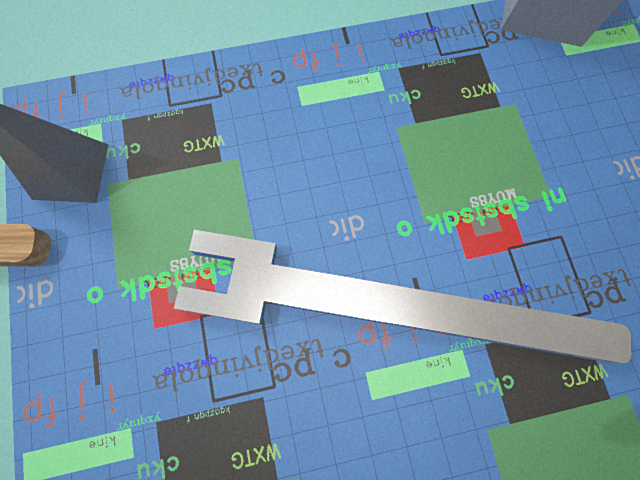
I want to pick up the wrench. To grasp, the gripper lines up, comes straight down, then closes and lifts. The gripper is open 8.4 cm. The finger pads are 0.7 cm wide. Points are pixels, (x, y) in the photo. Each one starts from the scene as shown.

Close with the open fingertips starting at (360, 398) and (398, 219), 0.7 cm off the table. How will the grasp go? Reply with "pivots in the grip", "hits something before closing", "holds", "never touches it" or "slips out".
holds

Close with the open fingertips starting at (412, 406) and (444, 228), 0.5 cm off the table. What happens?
It's held firmly, and lifts cleanly.

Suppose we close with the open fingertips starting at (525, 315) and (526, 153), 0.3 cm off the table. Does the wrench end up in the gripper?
No

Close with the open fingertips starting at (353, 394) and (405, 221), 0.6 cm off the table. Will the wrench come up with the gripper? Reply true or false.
true

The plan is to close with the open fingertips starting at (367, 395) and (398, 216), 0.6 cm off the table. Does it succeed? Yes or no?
Yes

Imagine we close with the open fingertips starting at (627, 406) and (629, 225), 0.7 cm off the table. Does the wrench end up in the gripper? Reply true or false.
false

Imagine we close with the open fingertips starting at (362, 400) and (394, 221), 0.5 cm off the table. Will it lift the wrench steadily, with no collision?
Yes

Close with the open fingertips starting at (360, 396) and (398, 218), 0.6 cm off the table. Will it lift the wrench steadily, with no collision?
Yes.
